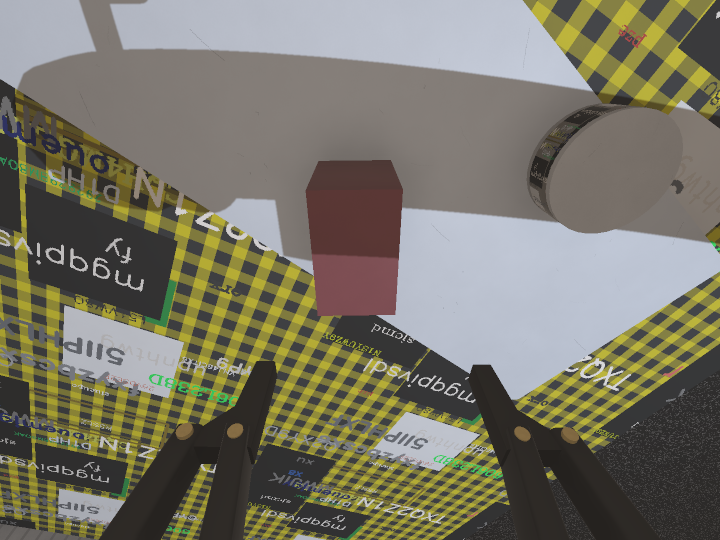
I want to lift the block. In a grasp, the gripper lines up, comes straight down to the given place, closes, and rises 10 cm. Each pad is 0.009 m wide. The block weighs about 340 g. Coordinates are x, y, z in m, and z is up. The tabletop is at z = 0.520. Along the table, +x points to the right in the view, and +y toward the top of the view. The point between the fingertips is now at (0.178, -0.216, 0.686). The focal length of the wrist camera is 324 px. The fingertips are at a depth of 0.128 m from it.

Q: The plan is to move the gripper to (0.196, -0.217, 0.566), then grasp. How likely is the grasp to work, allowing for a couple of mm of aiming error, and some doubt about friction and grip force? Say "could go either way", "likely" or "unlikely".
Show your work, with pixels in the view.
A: Open fingertips: (337, 239) and (444, 241)
Their height above the table: 0.046 m
Way in: a finger hits the block at (323, 252).
Answer: unlikely

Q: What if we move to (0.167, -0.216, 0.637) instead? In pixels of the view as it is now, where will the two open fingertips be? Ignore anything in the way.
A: (276, 296) and (422, 299)

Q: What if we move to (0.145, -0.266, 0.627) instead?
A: (255, 352) and (377, 354)

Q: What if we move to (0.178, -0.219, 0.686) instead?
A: (277, 374) and (469, 377)
